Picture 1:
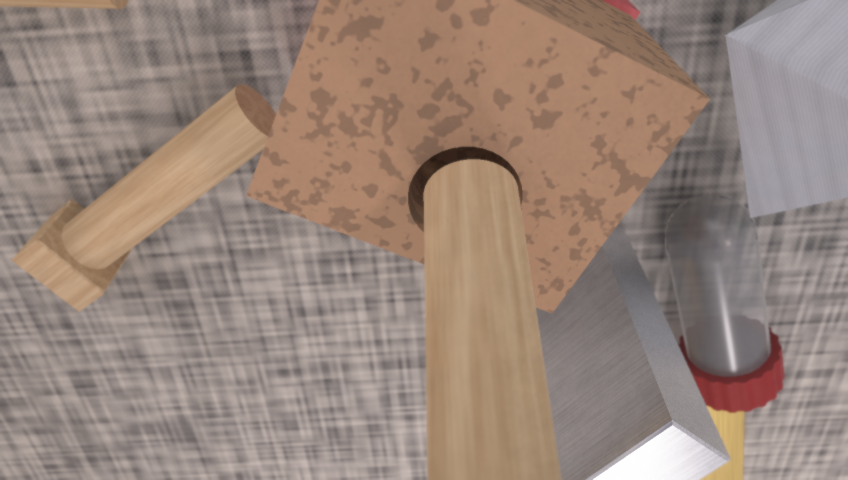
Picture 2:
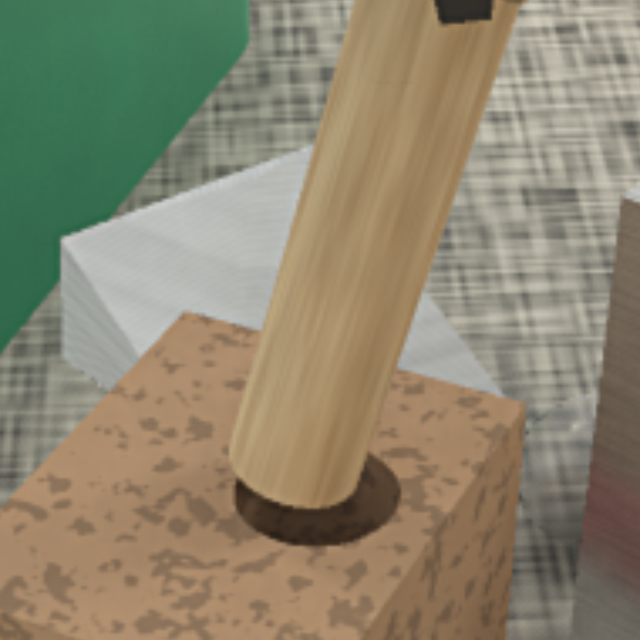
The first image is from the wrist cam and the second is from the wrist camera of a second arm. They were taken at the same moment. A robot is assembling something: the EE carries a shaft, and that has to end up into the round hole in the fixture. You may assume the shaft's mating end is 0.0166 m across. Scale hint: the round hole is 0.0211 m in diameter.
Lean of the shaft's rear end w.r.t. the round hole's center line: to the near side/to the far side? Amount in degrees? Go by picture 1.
14.4° to the far side
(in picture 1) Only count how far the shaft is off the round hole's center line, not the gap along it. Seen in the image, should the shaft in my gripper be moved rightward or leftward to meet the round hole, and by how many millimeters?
Leftward, 1.1 mm
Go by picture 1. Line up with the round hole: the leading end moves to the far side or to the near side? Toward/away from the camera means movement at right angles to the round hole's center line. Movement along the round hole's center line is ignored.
Far side
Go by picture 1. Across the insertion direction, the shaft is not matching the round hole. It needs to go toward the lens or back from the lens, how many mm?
Back from the lens, 2.8 mm.
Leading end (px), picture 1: (470, 195)
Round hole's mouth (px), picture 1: (465, 198)
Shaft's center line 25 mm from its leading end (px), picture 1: (480, 309)
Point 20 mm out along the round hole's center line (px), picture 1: (471, 261)
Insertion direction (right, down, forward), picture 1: [0.00, -0.55, 0.84]
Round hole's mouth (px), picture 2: (316, 492)
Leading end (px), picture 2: (293, 464)
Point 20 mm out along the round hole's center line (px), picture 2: (316, 360)
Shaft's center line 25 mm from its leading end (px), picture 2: (345, 297)
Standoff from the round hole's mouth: 3.9 mm
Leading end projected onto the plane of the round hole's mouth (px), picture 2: (293, 489)
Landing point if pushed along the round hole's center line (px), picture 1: (469, 184)
